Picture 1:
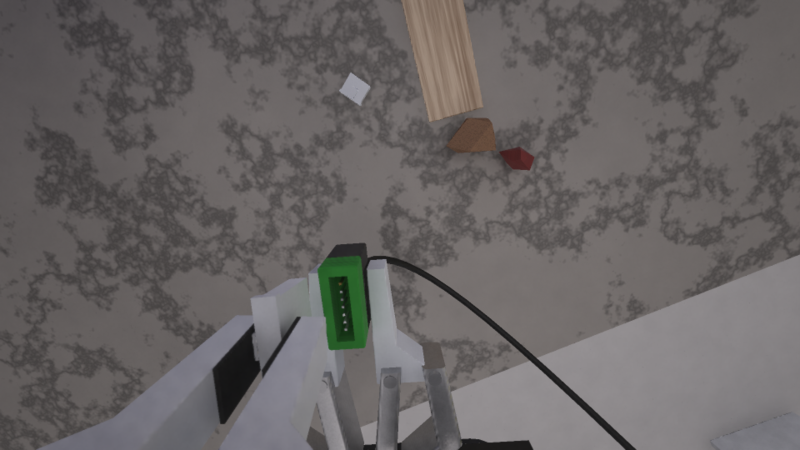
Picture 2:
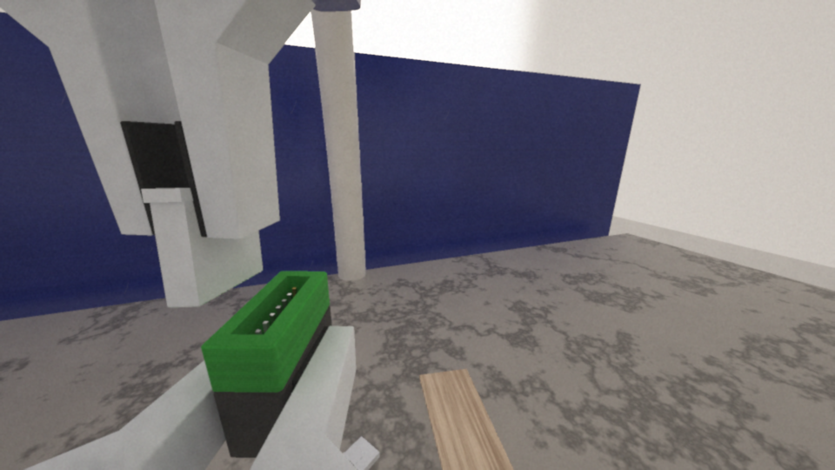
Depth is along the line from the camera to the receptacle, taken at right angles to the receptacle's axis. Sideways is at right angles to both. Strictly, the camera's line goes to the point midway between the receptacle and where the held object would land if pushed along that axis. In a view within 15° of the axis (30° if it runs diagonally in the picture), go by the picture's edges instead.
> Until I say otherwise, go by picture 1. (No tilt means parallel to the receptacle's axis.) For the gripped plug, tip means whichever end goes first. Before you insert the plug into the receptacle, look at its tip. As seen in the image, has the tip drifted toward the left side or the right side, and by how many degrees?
The right side, 6.0 degrees
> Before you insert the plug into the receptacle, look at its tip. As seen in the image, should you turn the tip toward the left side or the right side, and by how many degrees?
The left side, 6.0 degrees
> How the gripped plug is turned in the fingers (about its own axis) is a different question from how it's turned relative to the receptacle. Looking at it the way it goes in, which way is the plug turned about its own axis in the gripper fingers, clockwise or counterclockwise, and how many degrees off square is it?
7.4° counterclockwise
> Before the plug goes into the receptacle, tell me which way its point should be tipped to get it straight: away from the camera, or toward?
Toward
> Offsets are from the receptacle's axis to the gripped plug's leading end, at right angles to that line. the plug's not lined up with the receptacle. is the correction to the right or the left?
to the right
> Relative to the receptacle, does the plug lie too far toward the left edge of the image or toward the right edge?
It lies too far toward the left edge.
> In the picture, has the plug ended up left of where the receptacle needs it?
Yes
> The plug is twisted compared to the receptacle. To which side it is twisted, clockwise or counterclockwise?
Counterclockwise
